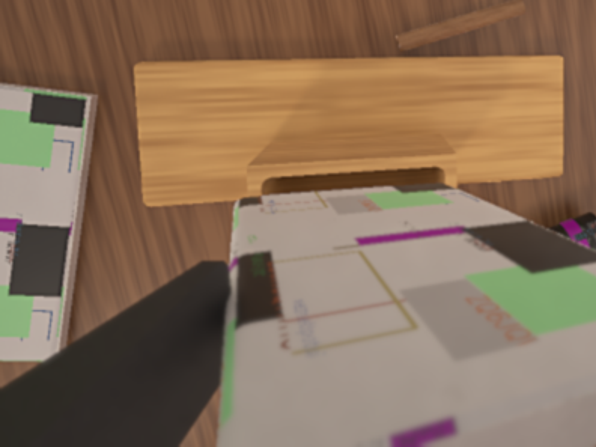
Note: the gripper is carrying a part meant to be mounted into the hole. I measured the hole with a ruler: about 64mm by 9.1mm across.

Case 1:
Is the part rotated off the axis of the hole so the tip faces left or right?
Left

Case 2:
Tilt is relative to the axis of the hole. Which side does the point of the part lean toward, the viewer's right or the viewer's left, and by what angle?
The viewer's left, 13°

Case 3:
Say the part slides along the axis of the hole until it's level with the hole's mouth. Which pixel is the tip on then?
[353, 174]

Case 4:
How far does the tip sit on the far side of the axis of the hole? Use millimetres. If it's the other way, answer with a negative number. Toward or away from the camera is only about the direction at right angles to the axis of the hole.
-3.5

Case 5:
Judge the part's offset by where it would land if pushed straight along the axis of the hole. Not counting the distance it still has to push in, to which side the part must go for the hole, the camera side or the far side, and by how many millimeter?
To the far side, 3.5 mm.

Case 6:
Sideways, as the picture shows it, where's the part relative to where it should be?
Too far left

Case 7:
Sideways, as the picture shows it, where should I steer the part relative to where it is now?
Further right

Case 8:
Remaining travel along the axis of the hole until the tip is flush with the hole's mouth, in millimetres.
30.6 mm

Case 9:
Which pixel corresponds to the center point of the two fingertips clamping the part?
[481, 307]

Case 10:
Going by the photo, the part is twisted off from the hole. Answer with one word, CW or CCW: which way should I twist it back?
CCW

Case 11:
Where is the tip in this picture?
[350, 200]

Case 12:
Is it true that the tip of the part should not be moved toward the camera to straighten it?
No

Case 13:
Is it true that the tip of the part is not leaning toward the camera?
Yes
